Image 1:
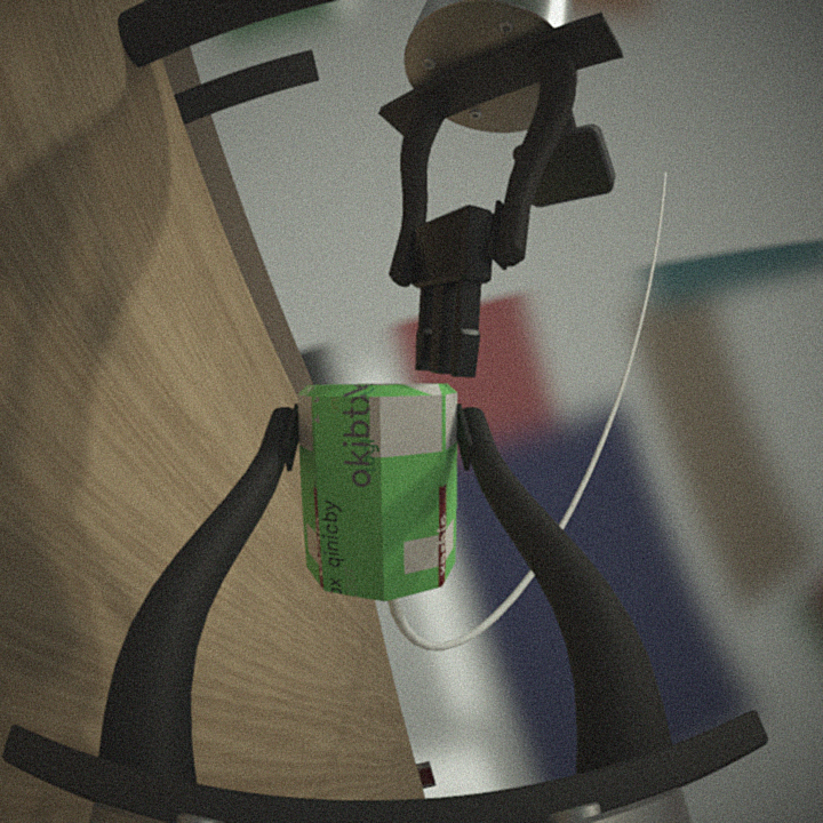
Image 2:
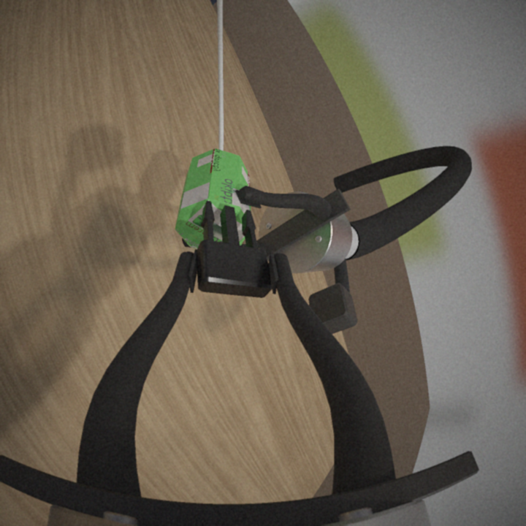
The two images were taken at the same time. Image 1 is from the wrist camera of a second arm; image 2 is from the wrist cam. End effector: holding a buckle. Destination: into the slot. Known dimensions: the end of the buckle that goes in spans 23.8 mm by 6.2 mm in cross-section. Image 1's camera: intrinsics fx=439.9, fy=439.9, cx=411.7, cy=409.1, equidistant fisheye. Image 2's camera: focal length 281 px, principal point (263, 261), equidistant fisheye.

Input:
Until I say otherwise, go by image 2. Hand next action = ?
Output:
Tilt the buckle's rear end 6° left, pivoting on its leading end. Twist it 21° clockwise, as seen from its rear end. Shift the buckle 5.0 mm left and 16.0 mm away from the camera. Then guide it straight in.

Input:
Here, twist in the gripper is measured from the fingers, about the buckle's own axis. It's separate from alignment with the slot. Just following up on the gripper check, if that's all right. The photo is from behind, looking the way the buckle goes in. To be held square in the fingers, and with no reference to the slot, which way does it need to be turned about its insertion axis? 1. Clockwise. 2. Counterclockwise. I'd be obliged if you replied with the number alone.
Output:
2

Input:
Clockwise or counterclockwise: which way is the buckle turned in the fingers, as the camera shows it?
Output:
clockwise

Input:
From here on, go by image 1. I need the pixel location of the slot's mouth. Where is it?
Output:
(384, 384)

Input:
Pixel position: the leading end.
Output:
(443, 373)

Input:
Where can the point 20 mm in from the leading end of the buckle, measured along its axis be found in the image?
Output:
(448, 298)

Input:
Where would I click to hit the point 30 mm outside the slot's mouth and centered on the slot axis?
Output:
(384, 264)

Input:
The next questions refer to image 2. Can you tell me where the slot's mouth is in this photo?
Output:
(215, 229)

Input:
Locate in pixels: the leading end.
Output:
(227, 210)

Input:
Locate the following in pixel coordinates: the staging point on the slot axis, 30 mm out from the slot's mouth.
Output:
(212, 280)

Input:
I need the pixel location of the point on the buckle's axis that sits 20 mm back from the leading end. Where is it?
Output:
(230, 243)

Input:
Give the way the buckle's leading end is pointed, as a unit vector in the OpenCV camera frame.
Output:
[-0.16, -0.80, 0.58]

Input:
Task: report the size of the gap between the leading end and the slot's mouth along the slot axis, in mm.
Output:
2.5

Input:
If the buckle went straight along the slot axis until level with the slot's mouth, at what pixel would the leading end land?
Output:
(227, 206)

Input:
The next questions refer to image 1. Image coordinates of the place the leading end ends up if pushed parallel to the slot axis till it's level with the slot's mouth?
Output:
(443, 383)
